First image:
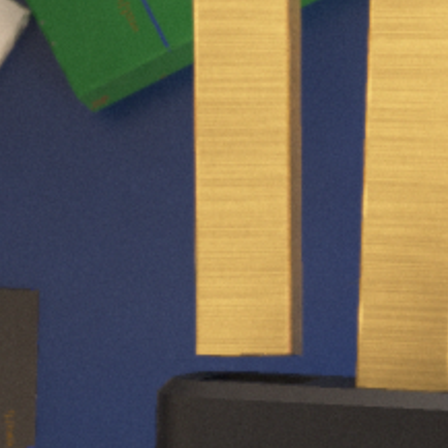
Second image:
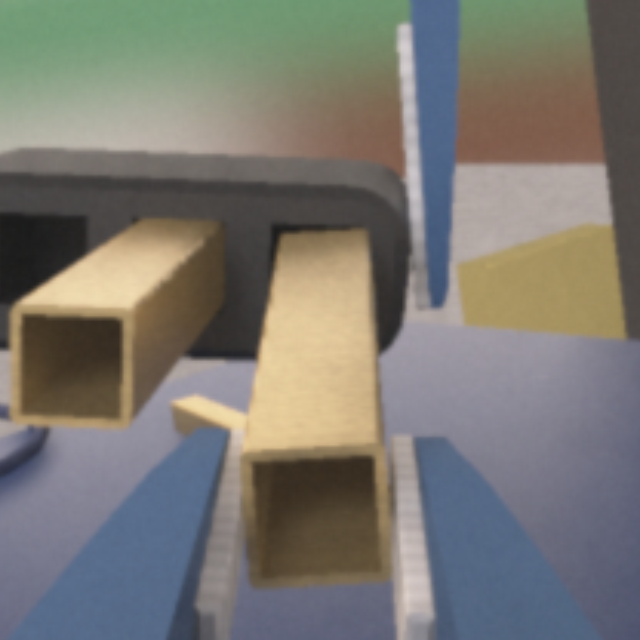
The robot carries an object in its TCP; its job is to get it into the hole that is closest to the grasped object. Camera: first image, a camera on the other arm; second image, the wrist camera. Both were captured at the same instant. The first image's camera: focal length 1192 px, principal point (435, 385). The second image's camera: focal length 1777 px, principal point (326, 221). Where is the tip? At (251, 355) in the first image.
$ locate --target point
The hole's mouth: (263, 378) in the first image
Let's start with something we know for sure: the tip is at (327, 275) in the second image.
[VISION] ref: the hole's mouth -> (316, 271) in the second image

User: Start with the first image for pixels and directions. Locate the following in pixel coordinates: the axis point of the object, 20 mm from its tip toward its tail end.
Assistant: (249, 167)
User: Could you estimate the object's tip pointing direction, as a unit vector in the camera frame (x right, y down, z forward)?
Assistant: [0.01, 1.00, 0.00]
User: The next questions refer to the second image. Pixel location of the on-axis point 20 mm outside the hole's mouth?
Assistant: (302, 299)
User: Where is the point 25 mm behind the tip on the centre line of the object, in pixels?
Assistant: (324, 328)
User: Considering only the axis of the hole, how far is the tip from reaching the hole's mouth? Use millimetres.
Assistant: 2.4 mm
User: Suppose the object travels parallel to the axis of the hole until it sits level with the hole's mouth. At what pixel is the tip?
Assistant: (328, 272)
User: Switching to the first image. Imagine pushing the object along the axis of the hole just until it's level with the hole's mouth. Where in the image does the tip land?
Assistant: (250, 377)
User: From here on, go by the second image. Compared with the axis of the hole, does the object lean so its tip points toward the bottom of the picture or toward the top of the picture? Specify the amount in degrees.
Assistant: up, 4°
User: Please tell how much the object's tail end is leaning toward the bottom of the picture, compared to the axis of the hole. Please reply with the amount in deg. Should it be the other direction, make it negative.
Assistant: 4
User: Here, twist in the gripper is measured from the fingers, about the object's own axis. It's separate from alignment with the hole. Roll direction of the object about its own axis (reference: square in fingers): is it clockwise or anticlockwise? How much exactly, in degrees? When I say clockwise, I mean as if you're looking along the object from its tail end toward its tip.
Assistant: anticlockwise, 6°
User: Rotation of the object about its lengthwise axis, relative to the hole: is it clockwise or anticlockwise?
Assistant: anticlockwise
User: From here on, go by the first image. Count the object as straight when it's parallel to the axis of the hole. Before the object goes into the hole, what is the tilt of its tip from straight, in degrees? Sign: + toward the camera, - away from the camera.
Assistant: +4°
